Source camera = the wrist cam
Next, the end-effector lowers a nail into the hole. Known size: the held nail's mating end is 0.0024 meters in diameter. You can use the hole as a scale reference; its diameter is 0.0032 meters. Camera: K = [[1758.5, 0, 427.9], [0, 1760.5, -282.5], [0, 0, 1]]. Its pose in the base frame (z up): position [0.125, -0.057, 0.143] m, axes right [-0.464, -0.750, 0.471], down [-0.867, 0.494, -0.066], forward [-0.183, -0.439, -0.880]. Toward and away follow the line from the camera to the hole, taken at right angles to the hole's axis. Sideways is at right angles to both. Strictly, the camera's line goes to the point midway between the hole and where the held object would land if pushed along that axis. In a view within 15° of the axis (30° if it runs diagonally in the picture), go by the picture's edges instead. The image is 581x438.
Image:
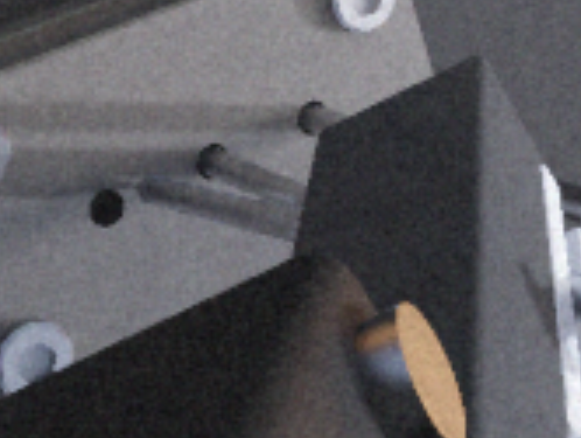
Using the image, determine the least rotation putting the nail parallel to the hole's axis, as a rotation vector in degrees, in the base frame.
[-5, -1, 0]

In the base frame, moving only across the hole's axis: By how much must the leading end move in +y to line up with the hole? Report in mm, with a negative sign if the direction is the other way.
3

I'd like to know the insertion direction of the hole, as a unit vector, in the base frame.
[0.00, 0.00, -1.00]

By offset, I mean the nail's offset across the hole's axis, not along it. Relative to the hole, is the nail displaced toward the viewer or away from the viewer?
Away from the viewer

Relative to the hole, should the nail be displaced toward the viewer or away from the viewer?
Toward the viewer

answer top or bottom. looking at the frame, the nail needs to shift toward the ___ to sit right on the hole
bottom

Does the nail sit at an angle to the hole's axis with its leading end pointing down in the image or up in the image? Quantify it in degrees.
down, 5 deg

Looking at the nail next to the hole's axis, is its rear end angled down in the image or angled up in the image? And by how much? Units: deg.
up, 5 deg

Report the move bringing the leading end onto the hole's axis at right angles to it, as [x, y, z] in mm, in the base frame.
[-0.1, 3.1, 0.0]

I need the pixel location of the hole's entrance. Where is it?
[106, 208]

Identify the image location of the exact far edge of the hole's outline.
[121, 216]

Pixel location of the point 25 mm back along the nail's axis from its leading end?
[263, 217]

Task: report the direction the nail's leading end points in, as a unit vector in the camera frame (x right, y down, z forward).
[-0.52, 0.13, 0.84]

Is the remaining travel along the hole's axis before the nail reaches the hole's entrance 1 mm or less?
yes

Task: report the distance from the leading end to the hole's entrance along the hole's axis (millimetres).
0 mm

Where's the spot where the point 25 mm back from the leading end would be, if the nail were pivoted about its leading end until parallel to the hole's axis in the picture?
[245, 242]

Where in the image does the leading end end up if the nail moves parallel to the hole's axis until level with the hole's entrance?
[135, 185]
